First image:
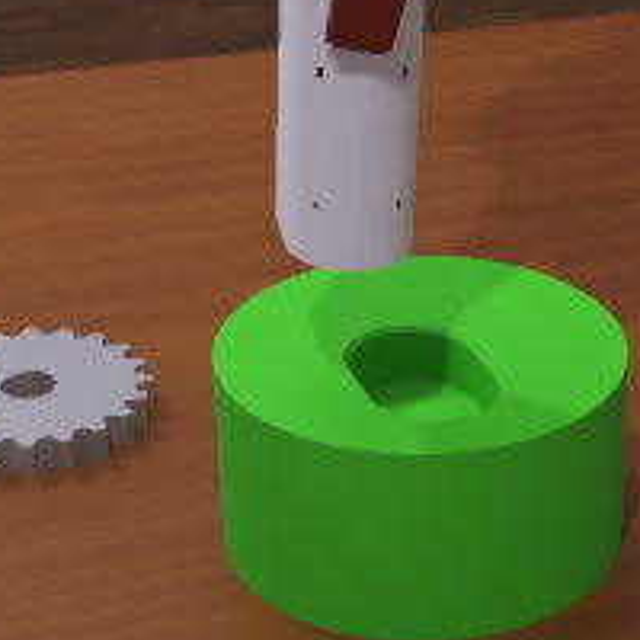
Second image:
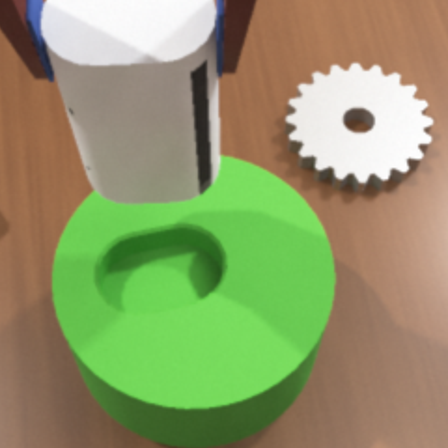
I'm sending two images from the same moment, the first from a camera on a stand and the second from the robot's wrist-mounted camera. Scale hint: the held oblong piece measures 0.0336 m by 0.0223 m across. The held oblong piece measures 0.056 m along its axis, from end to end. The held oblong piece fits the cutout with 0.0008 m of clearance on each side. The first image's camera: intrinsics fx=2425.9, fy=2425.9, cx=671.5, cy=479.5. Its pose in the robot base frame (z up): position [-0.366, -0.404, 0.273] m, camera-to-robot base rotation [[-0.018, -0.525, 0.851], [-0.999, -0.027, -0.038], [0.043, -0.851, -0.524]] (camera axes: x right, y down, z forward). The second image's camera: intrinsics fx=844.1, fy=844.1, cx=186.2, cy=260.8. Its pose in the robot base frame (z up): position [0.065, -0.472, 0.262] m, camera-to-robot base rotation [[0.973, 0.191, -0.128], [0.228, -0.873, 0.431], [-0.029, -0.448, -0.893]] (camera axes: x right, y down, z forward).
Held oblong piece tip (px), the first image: [343, 227]
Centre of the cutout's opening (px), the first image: [423, 370]
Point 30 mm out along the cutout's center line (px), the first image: [421, 224]
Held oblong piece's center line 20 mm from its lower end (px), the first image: [347, 123]
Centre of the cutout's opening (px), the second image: [160, 267]
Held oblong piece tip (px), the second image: [153, 164]
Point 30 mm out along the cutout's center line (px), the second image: [153, 213]
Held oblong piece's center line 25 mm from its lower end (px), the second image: [143, 108]
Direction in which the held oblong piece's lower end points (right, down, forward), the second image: [0.05, 0.40, 0.92]
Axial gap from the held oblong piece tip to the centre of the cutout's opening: 30.6 mm
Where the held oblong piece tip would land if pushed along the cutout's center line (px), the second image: [160, 223]
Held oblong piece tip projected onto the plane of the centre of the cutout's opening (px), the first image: [348, 378]
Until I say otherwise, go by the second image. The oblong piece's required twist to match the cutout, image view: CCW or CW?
CCW
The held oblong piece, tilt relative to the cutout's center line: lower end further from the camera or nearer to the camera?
Further
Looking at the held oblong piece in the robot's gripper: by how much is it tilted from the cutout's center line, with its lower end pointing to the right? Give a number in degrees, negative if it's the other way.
+1.5
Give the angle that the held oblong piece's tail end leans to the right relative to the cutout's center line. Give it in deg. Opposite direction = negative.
-1.5
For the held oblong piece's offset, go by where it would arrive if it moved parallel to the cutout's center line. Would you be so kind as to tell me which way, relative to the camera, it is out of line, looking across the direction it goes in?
Away from the camera
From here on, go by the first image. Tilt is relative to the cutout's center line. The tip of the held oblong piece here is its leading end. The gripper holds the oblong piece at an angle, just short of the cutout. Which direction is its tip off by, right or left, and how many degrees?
Left, 3.4 degrees
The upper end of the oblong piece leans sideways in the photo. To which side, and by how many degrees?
Right, 3.4°
